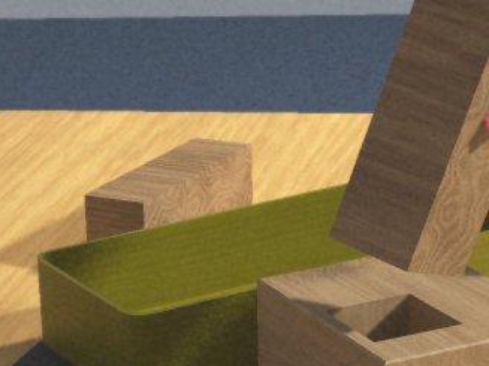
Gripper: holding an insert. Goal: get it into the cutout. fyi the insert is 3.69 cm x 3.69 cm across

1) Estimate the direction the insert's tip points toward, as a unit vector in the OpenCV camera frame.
[-0.27, 0.92, 0.29]
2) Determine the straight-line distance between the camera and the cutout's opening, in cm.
69.4 cm
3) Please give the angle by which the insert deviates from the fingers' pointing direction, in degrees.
44 deg
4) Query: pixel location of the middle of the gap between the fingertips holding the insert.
[441, 110]
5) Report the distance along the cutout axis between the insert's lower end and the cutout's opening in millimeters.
25 mm
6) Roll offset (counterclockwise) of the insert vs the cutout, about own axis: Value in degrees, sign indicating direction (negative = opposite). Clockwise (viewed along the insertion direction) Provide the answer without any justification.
22
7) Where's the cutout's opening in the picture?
[392, 317]
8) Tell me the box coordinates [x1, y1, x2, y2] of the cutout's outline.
[324, 293, 463, 342]
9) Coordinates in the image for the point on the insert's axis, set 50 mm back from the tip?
[443, 129]
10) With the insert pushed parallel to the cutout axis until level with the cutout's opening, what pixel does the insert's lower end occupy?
[394, 318]
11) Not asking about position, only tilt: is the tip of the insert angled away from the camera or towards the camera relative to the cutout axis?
Towards
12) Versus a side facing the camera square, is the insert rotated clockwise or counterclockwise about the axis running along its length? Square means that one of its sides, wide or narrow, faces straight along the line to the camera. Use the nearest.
Clockwise
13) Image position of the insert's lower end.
[395, 257]
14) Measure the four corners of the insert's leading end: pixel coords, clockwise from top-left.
[328, 237], [383, 243], [461, 277], [406, 272]
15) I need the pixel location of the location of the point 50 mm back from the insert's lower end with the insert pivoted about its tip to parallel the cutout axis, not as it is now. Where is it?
[396, 127]
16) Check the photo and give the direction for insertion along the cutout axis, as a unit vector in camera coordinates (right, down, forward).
[0.09, 0.92, 0.38]
